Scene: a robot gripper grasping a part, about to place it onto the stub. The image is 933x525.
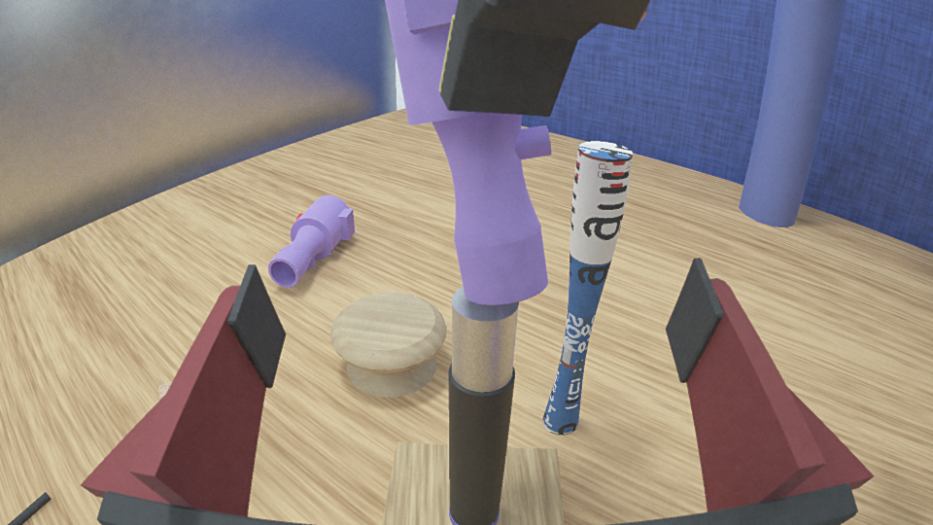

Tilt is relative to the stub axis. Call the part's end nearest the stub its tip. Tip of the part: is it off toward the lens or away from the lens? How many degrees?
Toward the lens, 12°
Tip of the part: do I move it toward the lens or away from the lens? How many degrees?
Away from the lens, 12°
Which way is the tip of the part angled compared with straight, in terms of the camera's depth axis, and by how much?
Toward the camera, 12°
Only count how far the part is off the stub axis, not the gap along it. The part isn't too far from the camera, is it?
Yes, it is.
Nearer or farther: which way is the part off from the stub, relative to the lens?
Farther
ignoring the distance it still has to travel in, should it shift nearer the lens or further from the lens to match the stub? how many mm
nearer the lens, 1.7 mm
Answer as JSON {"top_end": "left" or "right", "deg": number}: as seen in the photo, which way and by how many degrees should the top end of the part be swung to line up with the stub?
{"top_end": "right", "deg": 12}
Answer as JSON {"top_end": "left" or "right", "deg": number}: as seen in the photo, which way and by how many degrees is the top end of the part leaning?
{"top_end": "left", "deg": 12}
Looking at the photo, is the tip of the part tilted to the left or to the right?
To the right.
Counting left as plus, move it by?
5.3 mm
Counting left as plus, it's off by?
-5.3 mm
